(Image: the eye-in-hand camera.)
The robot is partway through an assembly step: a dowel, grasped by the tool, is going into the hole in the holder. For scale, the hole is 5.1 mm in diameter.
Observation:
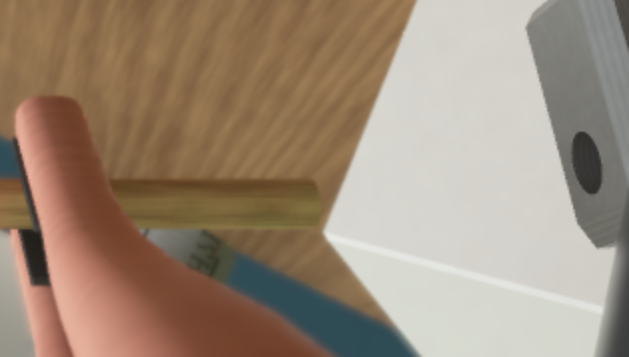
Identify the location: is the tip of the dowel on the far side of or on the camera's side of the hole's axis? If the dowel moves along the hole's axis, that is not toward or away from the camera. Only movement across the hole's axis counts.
Far side
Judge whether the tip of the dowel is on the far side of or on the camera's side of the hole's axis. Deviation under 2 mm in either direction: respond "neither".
Far side
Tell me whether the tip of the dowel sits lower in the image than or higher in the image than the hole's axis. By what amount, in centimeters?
Lower, 0.14 cm
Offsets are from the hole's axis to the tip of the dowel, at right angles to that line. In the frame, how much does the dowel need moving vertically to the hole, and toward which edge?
1.4 mm, toward the top edge
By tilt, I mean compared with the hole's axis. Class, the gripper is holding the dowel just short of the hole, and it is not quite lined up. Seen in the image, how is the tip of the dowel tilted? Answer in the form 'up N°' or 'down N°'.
down 5°
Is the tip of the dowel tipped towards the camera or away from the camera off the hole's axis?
Away
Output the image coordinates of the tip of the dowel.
(312, 203)
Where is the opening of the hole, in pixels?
(586, 162)
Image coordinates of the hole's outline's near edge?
(601, 161)
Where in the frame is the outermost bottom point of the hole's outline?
(592, 194)
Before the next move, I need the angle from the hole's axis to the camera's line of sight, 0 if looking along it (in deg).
66°
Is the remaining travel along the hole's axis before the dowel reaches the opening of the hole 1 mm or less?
No
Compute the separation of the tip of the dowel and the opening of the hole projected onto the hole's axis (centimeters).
2.17 cm
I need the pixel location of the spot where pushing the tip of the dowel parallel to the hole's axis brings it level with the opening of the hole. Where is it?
(575, 181)
